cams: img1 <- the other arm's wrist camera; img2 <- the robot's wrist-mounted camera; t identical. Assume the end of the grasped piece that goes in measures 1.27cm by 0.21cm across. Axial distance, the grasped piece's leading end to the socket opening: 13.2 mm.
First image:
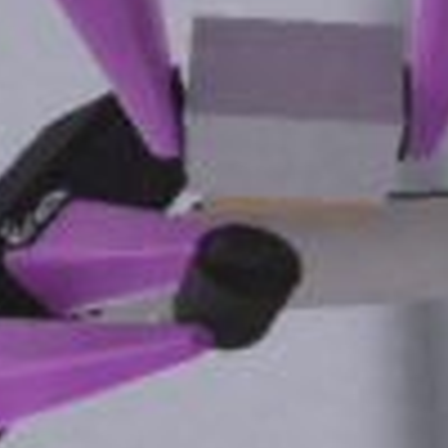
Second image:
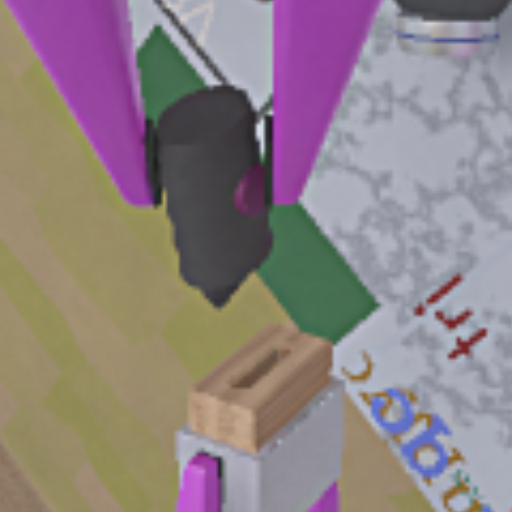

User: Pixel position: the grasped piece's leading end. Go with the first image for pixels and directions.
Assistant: x=258, y=242

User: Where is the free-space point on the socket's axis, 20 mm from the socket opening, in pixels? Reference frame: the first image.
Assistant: x=279, y=248

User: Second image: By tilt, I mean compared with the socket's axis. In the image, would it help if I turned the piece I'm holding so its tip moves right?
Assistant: No

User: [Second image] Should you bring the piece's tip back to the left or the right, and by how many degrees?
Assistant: The left, 7°

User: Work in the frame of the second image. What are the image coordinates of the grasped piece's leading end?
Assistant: x=233, y=287

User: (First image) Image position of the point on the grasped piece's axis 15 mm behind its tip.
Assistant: x=235, y=286

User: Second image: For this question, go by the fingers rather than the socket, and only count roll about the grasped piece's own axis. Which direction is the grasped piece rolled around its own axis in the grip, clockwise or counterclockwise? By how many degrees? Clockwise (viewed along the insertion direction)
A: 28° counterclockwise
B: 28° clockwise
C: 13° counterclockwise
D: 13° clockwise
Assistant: B

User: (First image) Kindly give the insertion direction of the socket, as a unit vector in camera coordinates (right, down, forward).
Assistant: [0.10, -0.44, -0.89]

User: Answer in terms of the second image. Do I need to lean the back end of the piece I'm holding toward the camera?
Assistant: No.

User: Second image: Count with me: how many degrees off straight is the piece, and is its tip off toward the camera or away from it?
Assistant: 10 degrees, away from the camera.

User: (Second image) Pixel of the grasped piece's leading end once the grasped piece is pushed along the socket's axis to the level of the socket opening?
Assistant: x=235, y=369

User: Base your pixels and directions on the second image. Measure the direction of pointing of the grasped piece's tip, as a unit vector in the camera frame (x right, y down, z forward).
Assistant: [0.12, 0.75, 0.65]

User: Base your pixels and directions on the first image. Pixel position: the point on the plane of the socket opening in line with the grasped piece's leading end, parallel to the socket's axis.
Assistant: x=261, y=196

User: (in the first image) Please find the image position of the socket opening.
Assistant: x=285, y=179

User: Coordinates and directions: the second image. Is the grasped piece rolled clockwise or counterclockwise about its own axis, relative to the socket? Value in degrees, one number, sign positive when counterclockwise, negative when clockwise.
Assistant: 4

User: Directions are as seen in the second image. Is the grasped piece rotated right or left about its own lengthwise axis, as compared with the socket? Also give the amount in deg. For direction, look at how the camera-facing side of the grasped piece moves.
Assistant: 4° right

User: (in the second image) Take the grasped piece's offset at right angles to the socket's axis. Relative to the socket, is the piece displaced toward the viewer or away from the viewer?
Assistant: Toward the viewer

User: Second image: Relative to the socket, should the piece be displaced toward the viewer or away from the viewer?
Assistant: Away from the viewer

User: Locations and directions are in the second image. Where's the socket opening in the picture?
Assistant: x=262, y=364
